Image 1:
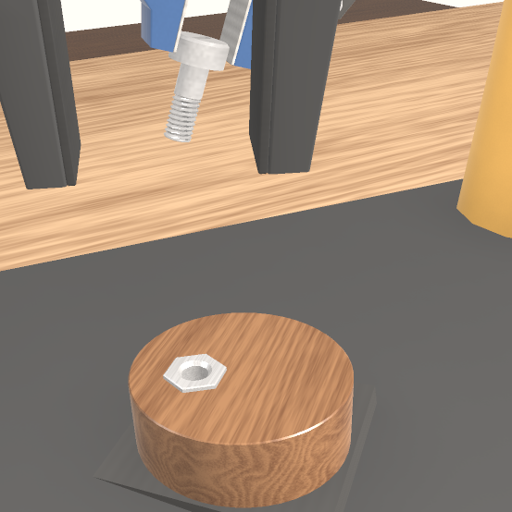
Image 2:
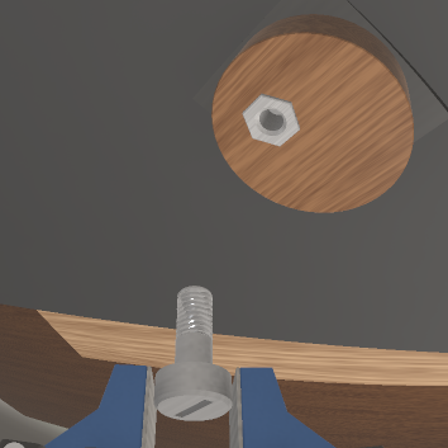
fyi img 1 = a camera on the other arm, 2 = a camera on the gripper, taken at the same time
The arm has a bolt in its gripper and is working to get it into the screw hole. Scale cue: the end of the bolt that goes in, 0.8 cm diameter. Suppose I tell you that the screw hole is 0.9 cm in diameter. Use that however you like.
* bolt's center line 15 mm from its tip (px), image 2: [193, 354]
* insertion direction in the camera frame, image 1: [0.10, 0.86, 0.49]
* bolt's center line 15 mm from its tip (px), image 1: [190, 84]
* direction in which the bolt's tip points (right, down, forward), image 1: [-0.22, 0.87, 0.44]
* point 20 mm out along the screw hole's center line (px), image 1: [190, 319]
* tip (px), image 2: [194, 295]
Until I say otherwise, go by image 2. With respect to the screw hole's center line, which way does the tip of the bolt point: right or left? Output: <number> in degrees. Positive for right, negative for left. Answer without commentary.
-18
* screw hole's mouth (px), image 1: [194, 370]
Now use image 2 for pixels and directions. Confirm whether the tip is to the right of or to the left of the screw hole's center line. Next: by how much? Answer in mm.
1 mm right
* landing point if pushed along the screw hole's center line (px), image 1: [196, 371]
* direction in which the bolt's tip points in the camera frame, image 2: [0.01, -0.75, 0.66]
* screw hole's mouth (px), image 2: [270, 121]
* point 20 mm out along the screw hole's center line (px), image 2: [257, 150]
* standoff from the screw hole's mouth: 80 mm
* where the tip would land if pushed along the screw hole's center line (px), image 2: [271, 124]
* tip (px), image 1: [177, 138]
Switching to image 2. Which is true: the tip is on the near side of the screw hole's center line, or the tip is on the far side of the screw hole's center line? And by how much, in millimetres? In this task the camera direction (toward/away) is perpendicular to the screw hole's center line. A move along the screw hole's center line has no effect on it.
1 mm to the far side
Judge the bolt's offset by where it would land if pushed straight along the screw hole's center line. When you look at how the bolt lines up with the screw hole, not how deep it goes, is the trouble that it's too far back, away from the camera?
Yes
